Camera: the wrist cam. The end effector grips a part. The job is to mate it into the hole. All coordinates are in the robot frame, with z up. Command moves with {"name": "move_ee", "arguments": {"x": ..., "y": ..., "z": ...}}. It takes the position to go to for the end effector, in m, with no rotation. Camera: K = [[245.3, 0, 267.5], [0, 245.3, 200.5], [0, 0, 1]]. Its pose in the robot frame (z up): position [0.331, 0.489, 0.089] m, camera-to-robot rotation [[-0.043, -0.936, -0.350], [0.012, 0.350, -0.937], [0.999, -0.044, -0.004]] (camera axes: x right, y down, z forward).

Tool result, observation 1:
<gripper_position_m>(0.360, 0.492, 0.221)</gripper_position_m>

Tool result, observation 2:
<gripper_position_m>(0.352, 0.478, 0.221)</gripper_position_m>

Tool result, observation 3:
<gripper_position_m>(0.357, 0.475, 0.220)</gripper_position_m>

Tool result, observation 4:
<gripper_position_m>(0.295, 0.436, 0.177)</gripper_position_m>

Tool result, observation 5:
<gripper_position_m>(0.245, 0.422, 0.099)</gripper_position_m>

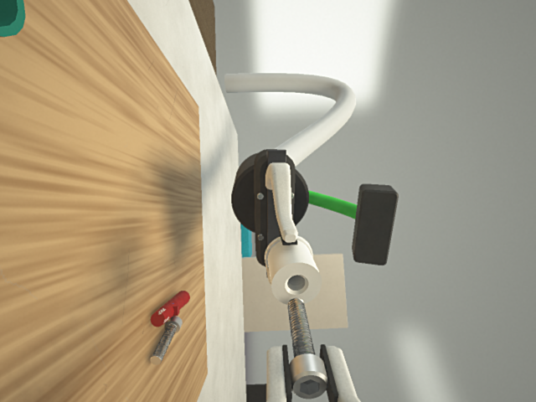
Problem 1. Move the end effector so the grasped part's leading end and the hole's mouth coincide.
{"name": "move_ee", "arguments": {"x": 0.255, "y": 0.421, "z": 0.100}}
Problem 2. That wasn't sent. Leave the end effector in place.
{"name": "move_ee", "arguments": {"x": 0.245, "y": 0.422, "z": 0.099}}
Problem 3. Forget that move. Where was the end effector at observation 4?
(0.295, 0.436, 0.177)
